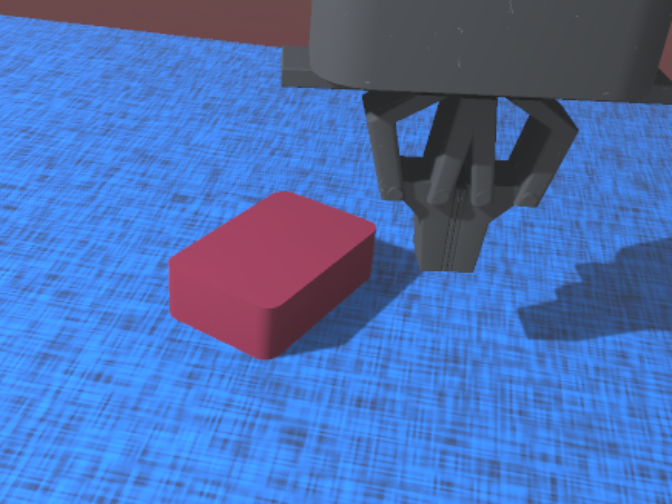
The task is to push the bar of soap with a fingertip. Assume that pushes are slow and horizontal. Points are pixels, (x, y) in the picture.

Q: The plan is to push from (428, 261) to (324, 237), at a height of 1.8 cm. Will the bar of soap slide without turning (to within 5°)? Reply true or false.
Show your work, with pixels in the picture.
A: In the picture, it goes mostly left.
The center of mass is at (275, 268). Projected to the push's height, it's at (276, 254).
The push's line passes above the center of mass.
Pushing left, above the center of mass, turns it counterclockwise.
Answer: false
